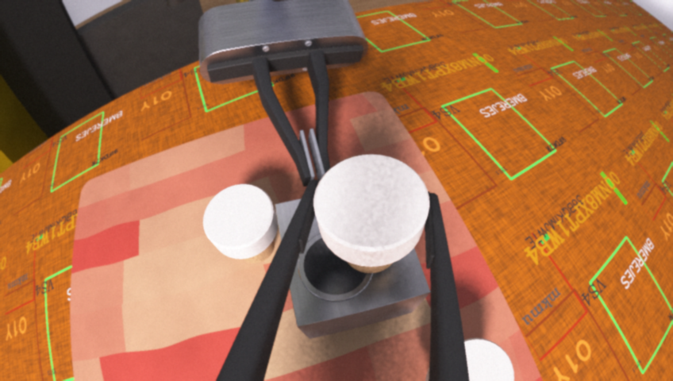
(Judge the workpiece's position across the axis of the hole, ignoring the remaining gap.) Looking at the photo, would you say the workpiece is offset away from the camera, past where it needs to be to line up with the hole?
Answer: Yes
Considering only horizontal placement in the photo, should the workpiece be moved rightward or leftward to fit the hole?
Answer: It should be moved leftward.
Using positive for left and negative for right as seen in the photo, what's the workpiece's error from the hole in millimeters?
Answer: -16.7 mm
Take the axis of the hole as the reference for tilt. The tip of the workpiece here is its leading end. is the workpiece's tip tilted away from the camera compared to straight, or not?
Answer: no
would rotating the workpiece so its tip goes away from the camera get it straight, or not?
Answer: yes
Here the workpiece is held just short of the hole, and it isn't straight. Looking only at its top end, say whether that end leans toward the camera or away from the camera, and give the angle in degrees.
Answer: Away from the camera, 2°
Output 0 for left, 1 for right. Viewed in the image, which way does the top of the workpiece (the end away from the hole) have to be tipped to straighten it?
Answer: 1
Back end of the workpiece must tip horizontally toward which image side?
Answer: Right
